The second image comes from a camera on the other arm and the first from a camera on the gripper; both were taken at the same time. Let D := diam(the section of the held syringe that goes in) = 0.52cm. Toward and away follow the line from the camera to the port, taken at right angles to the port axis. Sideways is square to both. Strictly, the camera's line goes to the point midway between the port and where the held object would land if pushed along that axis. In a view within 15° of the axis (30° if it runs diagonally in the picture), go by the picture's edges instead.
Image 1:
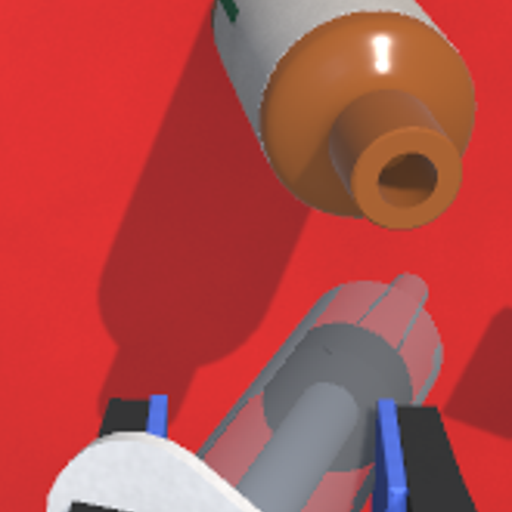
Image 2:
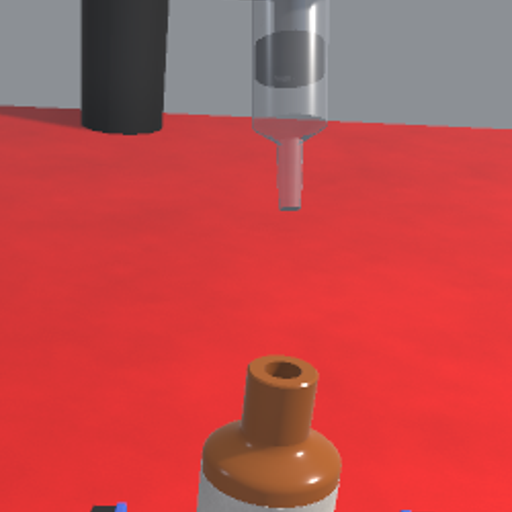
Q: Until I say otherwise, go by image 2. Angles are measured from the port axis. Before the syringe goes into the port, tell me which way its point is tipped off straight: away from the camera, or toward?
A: Toward

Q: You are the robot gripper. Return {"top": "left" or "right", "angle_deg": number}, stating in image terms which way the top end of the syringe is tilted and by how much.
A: {"top": "left", "angle_deg": 7}

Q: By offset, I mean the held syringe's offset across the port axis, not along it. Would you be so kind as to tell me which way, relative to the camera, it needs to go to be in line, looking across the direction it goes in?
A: Toward the camera

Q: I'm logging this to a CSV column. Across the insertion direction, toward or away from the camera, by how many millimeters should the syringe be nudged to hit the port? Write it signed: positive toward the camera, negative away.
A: 7.3

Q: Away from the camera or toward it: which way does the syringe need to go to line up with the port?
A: toward

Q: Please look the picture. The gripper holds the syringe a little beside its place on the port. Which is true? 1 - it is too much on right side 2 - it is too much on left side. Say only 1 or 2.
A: 2

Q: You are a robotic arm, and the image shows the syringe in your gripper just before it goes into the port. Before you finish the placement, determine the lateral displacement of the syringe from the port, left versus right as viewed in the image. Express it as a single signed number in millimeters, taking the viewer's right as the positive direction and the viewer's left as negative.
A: -2.6 mm
